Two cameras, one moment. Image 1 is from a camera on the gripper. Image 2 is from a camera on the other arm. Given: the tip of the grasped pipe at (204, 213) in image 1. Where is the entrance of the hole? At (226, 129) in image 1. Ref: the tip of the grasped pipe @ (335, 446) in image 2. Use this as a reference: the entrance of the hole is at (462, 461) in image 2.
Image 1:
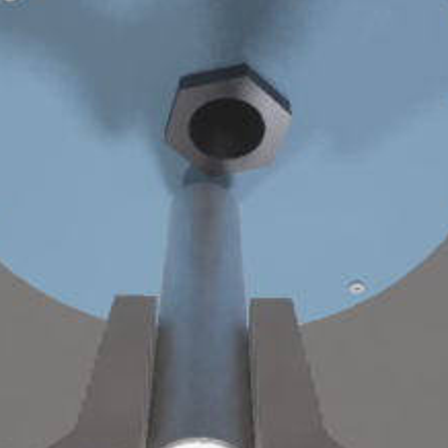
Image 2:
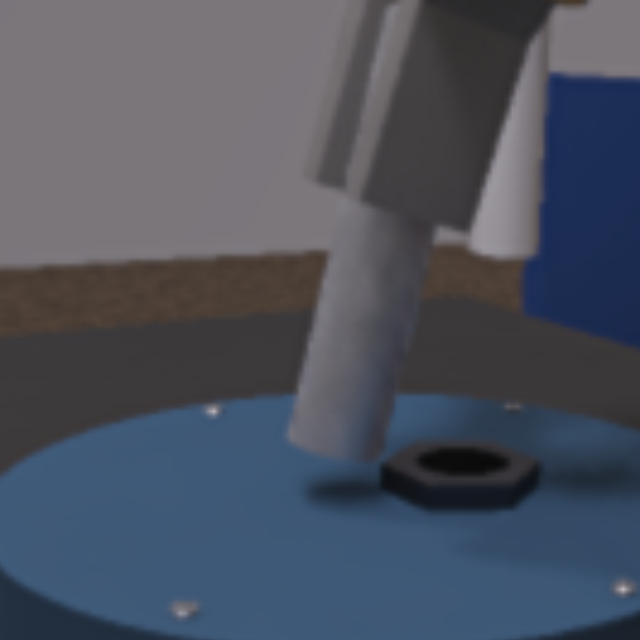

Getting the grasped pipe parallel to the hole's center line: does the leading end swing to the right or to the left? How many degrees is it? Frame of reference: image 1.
0°
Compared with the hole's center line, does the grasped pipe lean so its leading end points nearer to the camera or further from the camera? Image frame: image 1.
Further
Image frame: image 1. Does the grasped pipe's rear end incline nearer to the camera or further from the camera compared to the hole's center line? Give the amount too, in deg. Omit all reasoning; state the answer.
13° nearer
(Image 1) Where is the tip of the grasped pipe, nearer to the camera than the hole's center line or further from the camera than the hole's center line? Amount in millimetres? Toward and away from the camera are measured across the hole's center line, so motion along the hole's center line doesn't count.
26.0 mm further
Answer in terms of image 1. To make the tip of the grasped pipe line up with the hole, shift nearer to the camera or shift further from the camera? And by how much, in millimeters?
26.0 mm nearer
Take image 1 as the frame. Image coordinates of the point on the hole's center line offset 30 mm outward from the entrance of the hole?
(228, 208)
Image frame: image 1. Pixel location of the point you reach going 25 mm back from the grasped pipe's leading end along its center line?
(203, 265)
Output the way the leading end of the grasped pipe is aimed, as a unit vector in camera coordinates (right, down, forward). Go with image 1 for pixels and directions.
[0.00, -0.41, 0.91]
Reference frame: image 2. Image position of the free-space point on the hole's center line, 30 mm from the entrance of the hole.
(467, 325)
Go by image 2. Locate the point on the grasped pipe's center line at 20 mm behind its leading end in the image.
(357, 354)
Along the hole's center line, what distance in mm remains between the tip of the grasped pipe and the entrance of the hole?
4.1 mm
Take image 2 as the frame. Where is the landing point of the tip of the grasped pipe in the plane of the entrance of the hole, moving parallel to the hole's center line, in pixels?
(335, 465)
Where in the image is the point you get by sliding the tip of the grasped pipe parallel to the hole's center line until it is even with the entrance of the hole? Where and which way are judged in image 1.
(204, 203)
